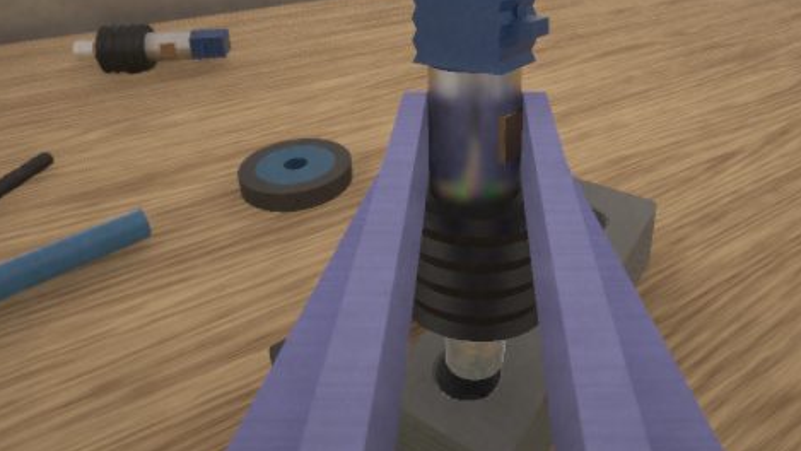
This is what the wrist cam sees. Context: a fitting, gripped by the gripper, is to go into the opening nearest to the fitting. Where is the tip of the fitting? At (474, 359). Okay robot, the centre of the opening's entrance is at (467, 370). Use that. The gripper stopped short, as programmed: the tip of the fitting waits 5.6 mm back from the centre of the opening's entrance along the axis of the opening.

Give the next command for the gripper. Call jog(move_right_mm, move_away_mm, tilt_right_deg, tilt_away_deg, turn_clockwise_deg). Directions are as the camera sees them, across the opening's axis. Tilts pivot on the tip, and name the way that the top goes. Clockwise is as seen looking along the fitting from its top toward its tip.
jog(-1.7, 2.0, 0, -8, 0)
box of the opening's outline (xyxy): [435, 344, 500, 398]
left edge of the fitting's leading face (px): (446, 359)
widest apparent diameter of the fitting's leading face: 56 px
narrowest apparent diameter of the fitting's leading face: 39 px
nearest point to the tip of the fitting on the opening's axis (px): (467, 353)
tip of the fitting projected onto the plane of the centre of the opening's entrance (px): (474, 376)
